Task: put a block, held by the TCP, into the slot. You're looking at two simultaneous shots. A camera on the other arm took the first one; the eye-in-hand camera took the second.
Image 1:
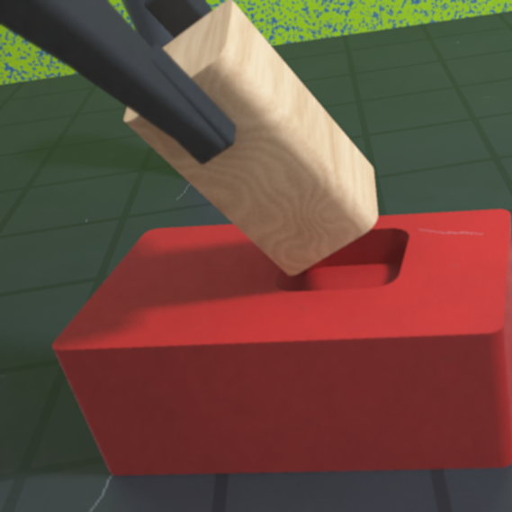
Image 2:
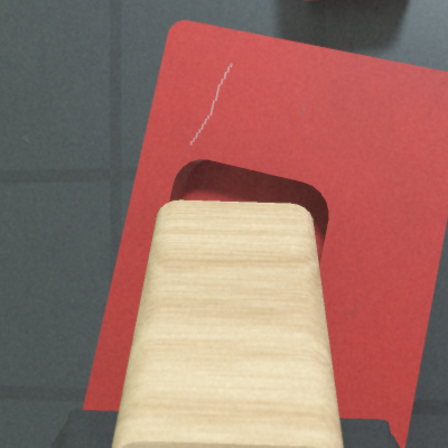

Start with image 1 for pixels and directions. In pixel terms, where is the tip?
[330, 219]
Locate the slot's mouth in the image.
[344, 258]
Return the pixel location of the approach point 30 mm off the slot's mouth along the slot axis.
[321, 145]
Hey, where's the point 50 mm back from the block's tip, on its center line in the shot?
[180, 60]
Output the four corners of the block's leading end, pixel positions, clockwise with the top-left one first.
[287, 213], [372, 160], [379, 225], [285, 281]
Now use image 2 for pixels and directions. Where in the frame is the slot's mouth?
[238, 251]
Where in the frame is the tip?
[233, 268]
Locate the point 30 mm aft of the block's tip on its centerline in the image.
[229, 399]
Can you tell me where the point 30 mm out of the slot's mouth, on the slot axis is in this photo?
[202, 277]
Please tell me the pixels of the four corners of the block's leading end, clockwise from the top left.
[155, 199], [314, 204], [306, 334], [156, 329]
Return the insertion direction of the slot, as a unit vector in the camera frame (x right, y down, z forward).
[0.19, 0.14, 0.97]
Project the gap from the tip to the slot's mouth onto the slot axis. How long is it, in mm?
11.9 mm
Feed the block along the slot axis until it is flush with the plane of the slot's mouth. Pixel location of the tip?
[245, 258]
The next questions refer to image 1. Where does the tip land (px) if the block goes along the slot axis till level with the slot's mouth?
[339, 261]
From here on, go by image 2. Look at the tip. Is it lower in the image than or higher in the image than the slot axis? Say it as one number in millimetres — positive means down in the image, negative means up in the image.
1.4
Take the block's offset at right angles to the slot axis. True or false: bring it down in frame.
False
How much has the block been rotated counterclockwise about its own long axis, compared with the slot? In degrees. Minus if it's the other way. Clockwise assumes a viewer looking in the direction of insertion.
8
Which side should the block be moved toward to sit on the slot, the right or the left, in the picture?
left
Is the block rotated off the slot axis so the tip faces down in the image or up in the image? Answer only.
Up
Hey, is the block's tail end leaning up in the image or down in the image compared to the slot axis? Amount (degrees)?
Down, 28 degrees
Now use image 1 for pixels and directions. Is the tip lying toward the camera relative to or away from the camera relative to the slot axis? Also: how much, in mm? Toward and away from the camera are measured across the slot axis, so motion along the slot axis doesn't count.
Toward, 1.2 mm
